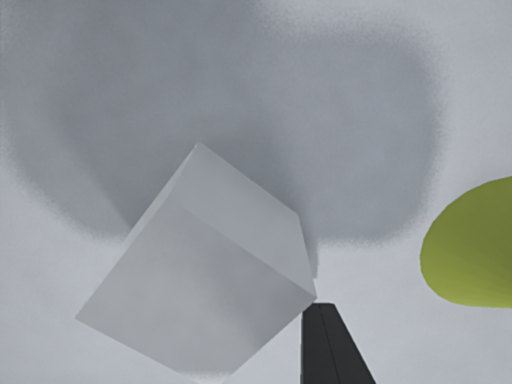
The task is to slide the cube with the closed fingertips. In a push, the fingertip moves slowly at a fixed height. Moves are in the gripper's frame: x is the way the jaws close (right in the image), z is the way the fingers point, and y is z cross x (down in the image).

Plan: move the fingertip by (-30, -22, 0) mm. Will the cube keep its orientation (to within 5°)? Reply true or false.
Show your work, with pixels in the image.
The push goes from (316, 309) to (237, 260).
In the image, it goes mostly left.
The center of mass is at (205, 257). Projected to the push's height, it's at (208, 245).
The push's line passes through the center of mass.
Pushing left, through the center of mass, slides it with almost no turn.
Answer: true
